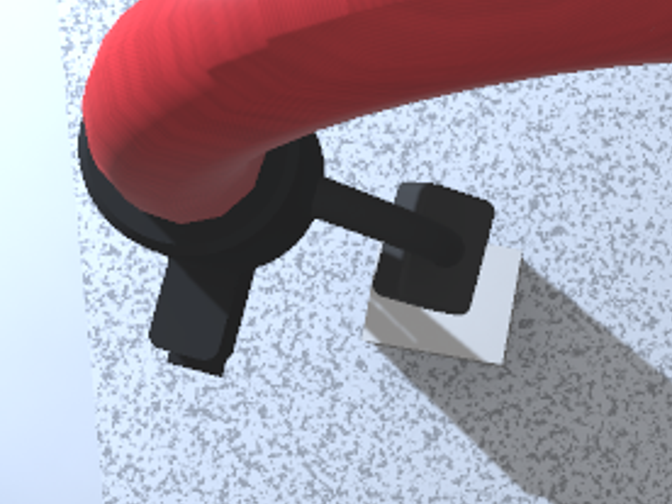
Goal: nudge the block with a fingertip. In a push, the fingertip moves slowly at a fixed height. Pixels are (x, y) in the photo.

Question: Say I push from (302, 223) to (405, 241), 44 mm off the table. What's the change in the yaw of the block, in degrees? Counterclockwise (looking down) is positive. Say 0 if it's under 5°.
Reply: -11

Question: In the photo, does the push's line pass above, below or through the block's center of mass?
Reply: Above it

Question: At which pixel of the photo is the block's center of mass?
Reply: (445, 298)

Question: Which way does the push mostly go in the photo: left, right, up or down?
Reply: right
